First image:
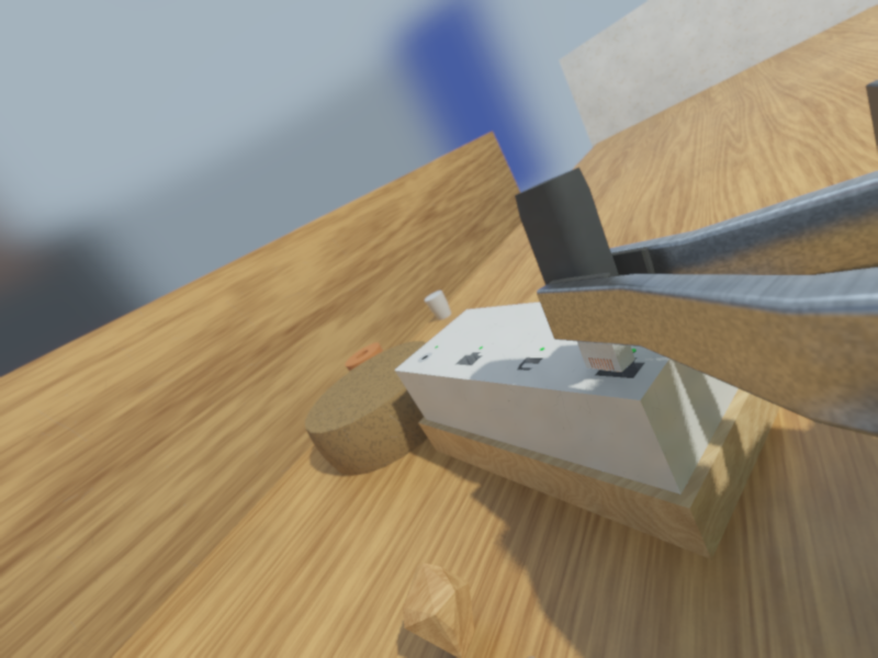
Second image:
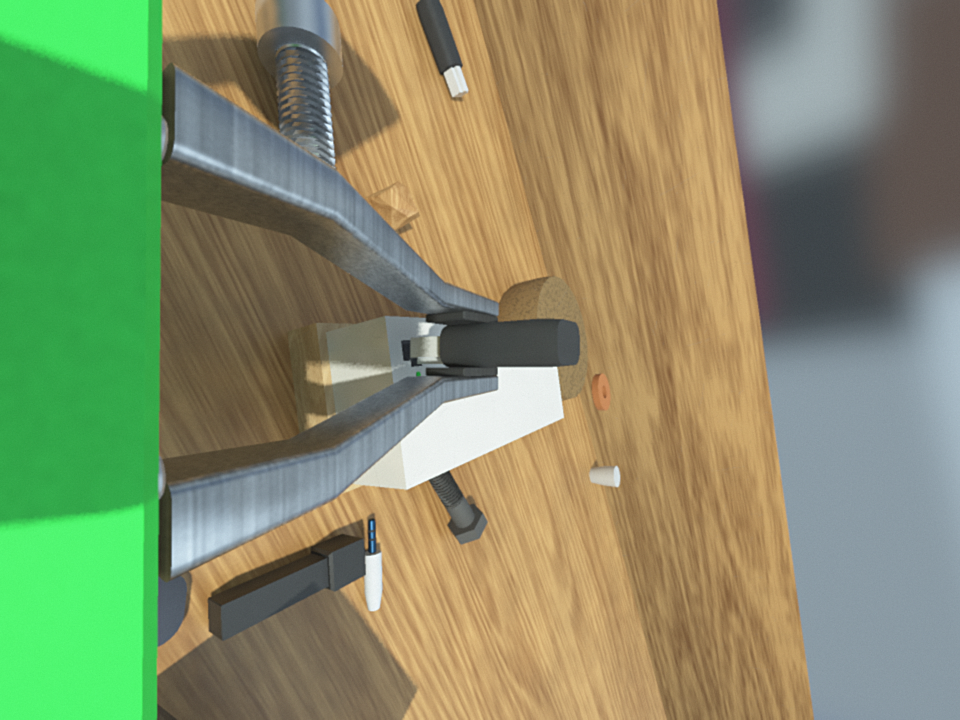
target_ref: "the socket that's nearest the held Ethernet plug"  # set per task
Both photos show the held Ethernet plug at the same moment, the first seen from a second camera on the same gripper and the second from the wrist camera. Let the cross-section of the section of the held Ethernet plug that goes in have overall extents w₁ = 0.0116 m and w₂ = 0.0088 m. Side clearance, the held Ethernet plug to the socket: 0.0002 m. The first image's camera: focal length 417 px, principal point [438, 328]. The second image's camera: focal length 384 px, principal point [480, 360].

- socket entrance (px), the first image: [619, 369]
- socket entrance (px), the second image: [414, 350]
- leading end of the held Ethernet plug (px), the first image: [610, 364]
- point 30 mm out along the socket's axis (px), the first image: [578, 277]
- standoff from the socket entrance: 1.8 mm
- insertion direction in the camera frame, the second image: [-0.81, 0.12, 0.57]
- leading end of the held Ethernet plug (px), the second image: [422, 348]
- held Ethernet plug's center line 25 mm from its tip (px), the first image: [582, 284]
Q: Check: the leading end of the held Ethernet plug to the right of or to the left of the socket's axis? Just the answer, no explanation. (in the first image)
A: left
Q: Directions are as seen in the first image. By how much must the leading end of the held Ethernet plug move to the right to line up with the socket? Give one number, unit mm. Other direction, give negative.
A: 1.6
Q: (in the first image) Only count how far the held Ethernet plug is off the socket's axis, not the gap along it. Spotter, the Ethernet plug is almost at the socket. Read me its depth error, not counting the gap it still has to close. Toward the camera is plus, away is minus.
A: -0.9 mm
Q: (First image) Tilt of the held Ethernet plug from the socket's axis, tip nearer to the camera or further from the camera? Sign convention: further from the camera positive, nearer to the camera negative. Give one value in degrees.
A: -5
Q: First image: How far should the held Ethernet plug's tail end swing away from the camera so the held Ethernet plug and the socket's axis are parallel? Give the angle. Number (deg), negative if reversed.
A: -5
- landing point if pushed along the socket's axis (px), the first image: [612, 369]
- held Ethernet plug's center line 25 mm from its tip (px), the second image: [481, 346]
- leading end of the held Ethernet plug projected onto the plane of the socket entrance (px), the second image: [418, 348]
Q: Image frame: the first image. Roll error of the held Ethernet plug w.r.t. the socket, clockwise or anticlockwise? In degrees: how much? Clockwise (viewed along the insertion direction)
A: 4° clockwise
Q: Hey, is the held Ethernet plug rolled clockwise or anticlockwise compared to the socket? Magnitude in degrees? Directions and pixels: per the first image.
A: 4° clockwise
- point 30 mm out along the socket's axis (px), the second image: [485, 336]
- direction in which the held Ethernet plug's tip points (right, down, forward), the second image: [-0.82, 0.01, 0.57]
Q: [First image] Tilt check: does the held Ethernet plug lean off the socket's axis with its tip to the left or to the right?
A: left
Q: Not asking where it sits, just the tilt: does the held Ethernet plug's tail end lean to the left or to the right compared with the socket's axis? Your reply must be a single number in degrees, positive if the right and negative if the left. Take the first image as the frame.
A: 4
